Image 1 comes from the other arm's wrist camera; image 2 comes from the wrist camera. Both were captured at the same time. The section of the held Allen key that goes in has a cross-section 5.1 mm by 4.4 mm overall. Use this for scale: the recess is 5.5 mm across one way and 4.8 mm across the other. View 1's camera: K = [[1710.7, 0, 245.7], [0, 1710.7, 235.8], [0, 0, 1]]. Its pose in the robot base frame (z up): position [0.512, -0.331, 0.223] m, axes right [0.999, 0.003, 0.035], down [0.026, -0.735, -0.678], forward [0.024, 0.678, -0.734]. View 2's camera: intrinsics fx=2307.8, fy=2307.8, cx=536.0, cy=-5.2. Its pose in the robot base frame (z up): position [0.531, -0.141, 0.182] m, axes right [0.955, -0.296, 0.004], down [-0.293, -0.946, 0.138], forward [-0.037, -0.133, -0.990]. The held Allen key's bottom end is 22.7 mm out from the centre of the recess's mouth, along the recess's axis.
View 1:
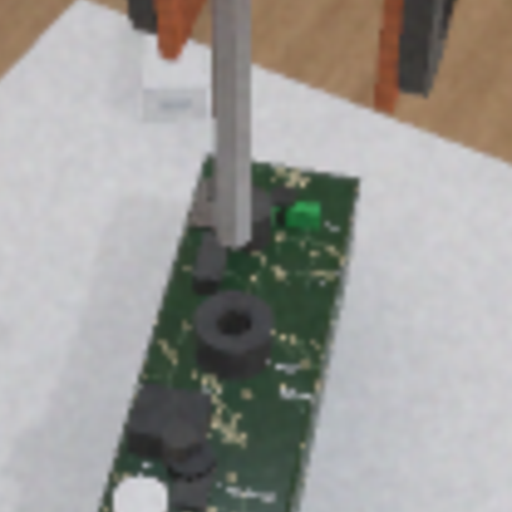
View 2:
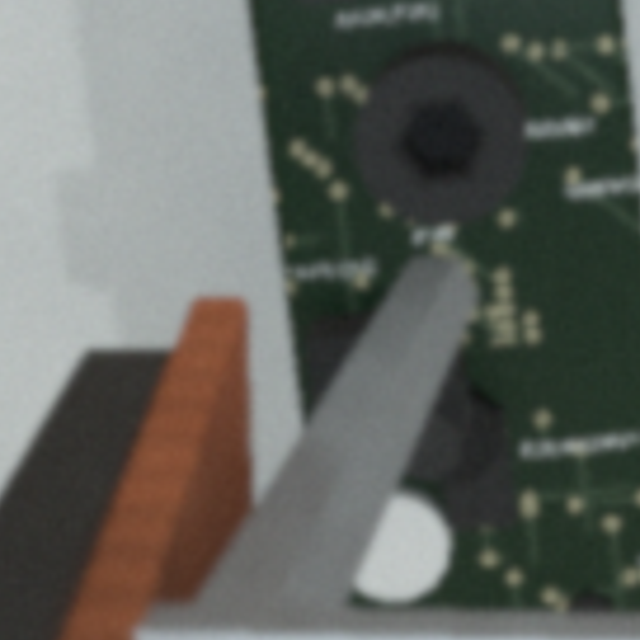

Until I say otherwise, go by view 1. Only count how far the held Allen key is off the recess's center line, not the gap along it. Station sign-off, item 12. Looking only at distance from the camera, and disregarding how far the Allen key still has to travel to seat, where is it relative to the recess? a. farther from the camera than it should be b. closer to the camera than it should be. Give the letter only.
b
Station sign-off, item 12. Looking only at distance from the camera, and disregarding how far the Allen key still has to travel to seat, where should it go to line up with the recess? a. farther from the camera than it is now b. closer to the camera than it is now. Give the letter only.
a
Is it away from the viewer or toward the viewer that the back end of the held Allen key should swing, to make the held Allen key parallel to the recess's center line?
toward
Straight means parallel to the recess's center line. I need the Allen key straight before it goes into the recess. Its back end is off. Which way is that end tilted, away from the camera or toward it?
Away from the camera.
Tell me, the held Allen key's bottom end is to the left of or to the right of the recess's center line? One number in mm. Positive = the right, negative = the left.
-1
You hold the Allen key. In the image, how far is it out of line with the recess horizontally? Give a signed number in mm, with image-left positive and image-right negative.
+1 mm
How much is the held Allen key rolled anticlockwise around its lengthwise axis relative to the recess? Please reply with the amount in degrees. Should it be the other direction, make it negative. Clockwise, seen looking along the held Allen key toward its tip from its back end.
-6
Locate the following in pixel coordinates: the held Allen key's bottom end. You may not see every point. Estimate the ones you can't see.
(233, 237)
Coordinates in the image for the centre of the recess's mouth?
(234, 321)
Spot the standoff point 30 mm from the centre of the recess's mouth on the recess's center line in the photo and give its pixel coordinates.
(240, 177)
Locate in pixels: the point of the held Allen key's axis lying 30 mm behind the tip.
(231, 59)
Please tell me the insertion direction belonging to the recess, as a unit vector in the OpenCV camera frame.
[-0.04, 0.68, 0.73]
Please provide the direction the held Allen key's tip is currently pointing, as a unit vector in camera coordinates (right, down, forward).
[0.01, 0.74, 0.67]
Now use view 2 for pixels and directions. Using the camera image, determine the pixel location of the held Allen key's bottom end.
(435, 293)
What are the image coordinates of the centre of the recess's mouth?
(440, 142)
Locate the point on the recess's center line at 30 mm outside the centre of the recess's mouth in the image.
(419, 252)
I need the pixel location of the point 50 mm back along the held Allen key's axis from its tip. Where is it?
(292, 563)
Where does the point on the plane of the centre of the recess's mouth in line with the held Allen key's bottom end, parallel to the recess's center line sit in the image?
(448, 204)
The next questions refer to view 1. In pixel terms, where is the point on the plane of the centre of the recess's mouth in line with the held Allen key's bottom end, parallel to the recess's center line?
(228, 343)
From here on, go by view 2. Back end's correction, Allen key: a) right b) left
a
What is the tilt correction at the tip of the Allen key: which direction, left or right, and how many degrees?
Left, 4°
